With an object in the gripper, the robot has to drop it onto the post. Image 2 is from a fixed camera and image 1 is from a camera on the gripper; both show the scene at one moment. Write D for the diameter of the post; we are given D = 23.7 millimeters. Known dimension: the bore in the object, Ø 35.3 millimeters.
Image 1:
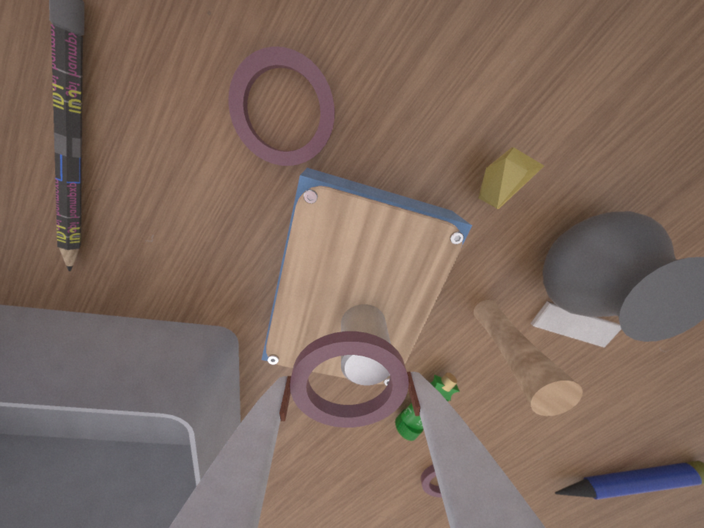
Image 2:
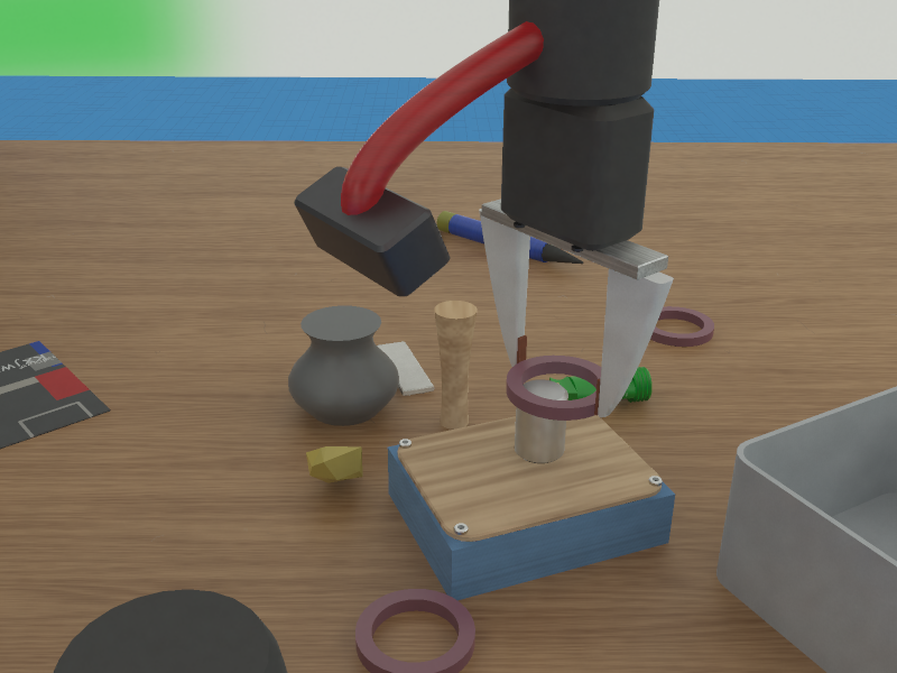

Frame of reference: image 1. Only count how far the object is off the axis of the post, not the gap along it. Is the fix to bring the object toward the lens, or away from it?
Toward the lens, 1.9 mm.
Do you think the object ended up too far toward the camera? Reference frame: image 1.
No
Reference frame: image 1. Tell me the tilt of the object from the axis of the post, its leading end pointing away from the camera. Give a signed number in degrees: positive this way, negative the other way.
0
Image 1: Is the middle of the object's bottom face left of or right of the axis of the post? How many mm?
8.3 mm left
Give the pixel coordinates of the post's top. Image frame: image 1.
(368, 368)
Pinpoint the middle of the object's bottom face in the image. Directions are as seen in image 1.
(349, 376)
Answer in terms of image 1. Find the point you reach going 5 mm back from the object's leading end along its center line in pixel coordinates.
(349, 385)
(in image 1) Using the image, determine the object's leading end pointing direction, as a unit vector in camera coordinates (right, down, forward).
[-0.03, -0.42, 0.91]
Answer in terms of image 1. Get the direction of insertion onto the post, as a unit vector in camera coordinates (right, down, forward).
[-0.03, -0.43, 0.90]
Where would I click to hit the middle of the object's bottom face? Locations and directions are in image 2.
(559, 392)
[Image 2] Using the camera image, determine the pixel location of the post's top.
(542, 390)
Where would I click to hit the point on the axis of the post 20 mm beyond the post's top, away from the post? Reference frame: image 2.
(545, 352)
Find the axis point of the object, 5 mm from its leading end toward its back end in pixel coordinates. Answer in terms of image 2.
(559, 383)
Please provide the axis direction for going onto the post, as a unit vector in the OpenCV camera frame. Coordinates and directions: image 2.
[-0.01, 0.89, 0.45]
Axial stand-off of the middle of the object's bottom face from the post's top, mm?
1.8 mm
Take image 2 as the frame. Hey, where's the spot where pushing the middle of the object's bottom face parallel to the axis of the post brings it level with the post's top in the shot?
(558, 396)
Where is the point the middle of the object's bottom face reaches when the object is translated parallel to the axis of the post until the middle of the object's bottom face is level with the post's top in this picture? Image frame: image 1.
(349, 372)
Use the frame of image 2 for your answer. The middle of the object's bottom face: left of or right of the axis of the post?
Right
